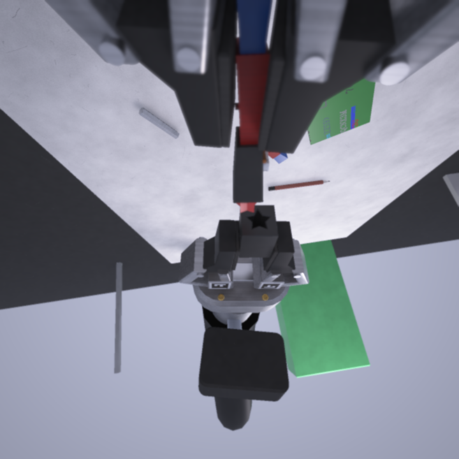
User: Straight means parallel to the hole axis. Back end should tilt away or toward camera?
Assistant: toward
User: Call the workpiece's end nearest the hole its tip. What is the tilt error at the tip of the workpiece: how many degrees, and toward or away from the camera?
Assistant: 6° toward the camera
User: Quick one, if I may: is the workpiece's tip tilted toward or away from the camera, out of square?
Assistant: Toward
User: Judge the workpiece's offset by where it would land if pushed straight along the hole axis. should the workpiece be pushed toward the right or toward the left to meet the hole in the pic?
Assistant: toward the right
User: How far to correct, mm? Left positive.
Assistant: -7.0 mm
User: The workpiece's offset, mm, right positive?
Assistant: -7.0 mm
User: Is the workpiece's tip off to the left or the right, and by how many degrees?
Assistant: The right, 4°
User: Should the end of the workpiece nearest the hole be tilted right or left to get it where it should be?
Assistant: left
